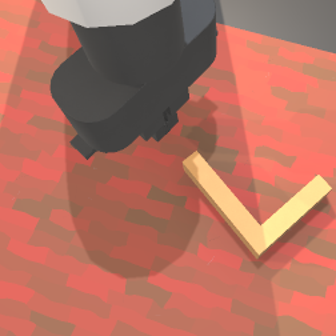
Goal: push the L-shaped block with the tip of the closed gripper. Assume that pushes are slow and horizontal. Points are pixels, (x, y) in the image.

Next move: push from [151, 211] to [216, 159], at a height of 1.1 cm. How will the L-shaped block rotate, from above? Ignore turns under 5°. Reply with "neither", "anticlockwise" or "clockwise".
clockwise
